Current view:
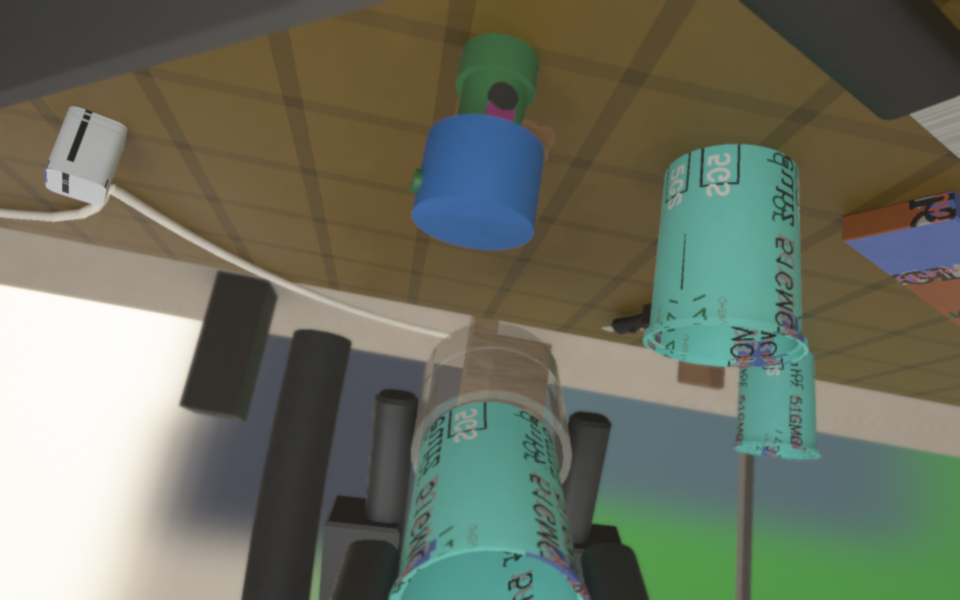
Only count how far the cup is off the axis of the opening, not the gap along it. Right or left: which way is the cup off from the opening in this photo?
It's off to the left.
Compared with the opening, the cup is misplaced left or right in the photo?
Left
